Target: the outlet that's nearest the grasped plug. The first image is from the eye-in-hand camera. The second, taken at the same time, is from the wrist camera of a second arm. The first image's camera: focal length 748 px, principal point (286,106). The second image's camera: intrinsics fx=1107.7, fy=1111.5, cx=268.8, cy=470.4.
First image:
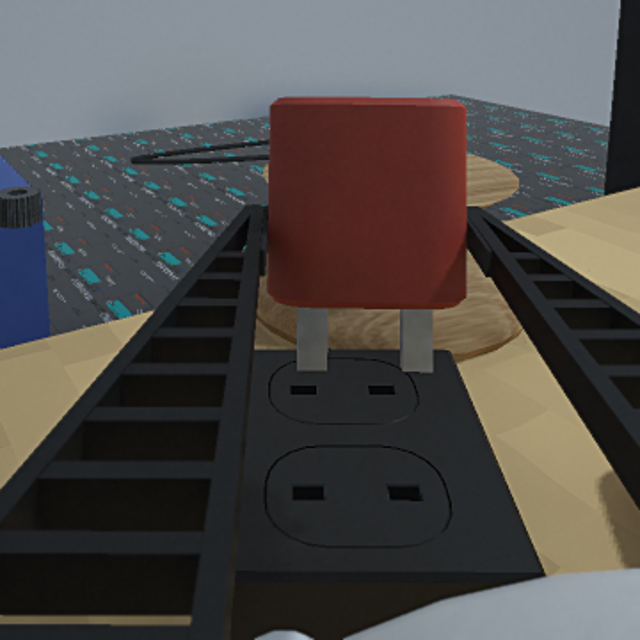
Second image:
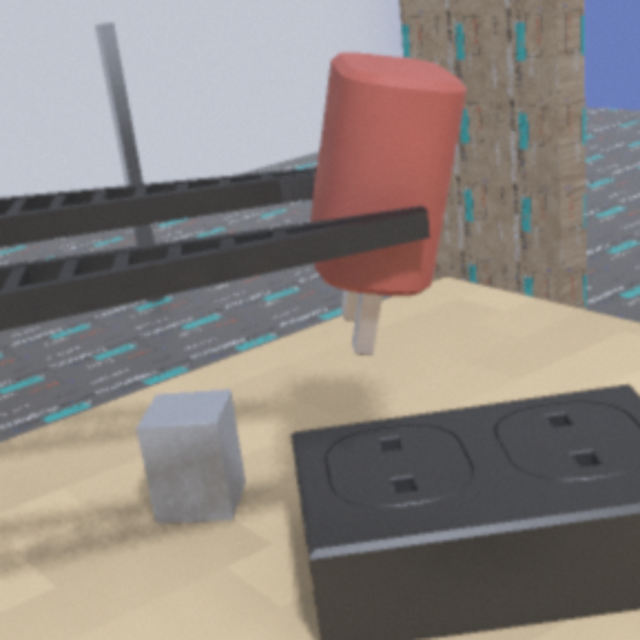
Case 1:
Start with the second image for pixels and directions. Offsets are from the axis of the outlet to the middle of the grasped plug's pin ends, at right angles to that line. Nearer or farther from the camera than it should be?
nearer
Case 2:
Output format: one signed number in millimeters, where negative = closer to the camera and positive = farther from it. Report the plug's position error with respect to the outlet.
-1
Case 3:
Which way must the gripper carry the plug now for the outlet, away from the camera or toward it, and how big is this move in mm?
Away from the camera, 1 mm.
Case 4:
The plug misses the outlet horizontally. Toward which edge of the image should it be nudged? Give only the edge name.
right
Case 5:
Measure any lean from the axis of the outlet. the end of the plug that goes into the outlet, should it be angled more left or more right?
right
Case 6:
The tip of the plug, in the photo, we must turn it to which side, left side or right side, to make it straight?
right
